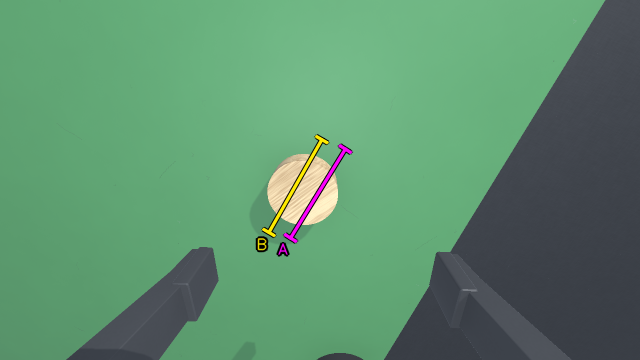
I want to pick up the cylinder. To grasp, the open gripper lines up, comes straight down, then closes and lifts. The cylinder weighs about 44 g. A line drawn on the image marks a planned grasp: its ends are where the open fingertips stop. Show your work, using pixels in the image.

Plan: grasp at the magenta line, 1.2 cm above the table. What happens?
Open fingertips: (290, 238) and (345, 149)
Way in: clear.
The fingers overlap it by 1.0 cm from their tips.
Width at the pads: 6.3 cm
Once gripped, the pads press on it about 10° from head-on.
Weight: about 44 g
Center of mass: (303, 189), 1.3 cm horizontally from the middle of where it's gripped
The pads can hold that.
Answer: It's held firmly, and lifts cleanly.
